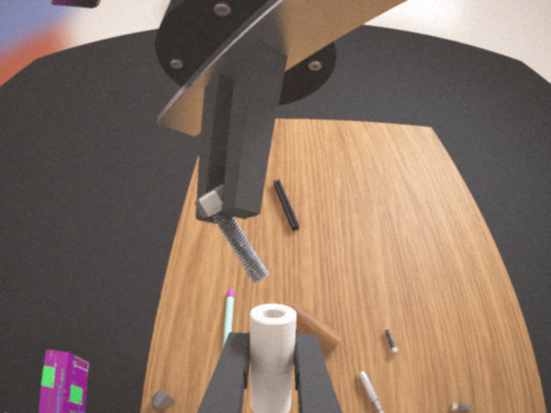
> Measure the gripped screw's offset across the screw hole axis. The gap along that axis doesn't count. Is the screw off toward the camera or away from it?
away

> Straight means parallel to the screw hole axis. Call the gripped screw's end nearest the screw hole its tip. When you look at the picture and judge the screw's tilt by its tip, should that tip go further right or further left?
The tip should go further left.

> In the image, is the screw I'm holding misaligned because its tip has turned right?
Yes

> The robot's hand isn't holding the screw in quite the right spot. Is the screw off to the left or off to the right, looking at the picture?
It's off to the left.

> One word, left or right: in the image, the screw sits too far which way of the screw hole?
left

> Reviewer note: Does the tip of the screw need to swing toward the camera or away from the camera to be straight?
The tip needs to swing 7° toward the camera.

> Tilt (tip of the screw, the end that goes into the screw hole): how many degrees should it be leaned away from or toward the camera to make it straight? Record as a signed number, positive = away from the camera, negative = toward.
-7°
